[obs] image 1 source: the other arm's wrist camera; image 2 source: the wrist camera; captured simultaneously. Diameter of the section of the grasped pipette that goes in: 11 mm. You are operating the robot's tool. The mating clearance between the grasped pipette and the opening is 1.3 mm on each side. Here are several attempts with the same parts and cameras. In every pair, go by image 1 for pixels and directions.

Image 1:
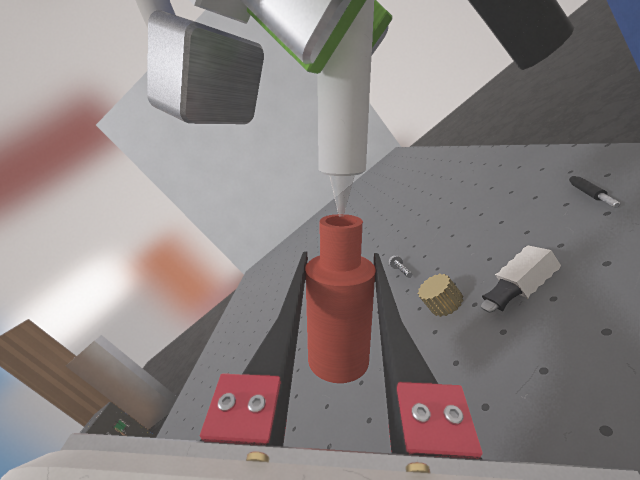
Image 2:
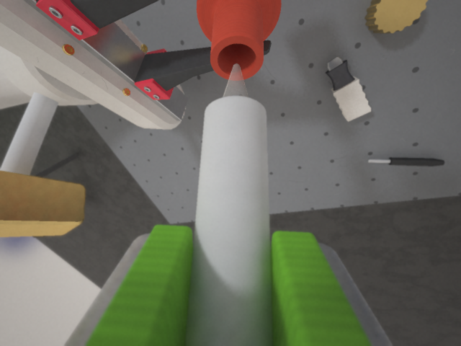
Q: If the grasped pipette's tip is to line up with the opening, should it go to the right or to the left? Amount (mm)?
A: 0.0 mm
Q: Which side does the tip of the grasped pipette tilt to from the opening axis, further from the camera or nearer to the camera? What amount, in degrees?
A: 0°
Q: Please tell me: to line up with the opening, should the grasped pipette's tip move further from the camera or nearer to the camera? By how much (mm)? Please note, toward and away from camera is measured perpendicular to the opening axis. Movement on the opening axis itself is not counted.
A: 0.0 mm
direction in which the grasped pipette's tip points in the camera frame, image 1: [0.01, 0.92, 0.39]

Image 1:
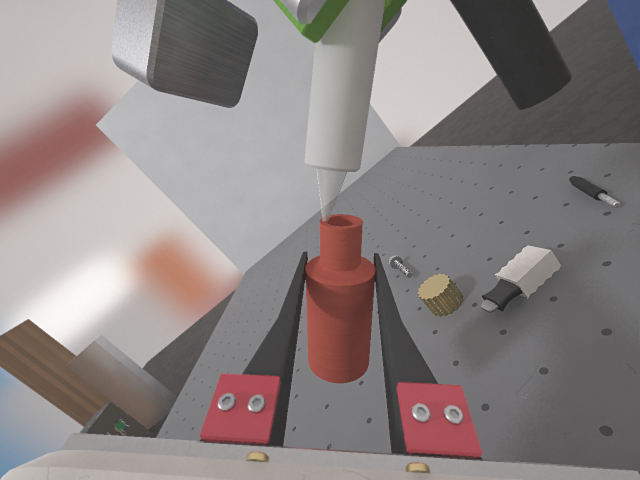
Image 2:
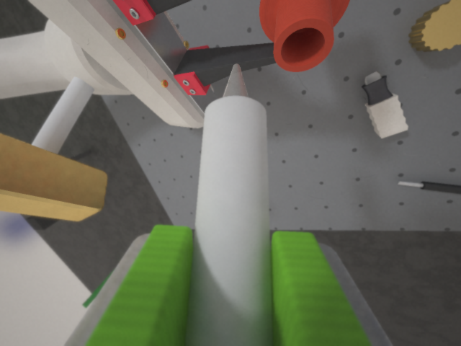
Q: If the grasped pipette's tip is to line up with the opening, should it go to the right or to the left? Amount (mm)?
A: right, 6.1 mm
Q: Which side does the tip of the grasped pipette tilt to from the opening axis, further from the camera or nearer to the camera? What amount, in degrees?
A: nearer, 4°
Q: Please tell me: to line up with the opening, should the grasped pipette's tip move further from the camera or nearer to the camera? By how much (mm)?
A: further, 20.5 mm
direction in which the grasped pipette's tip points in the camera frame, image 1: [-0.11, 0.94, 0.33]
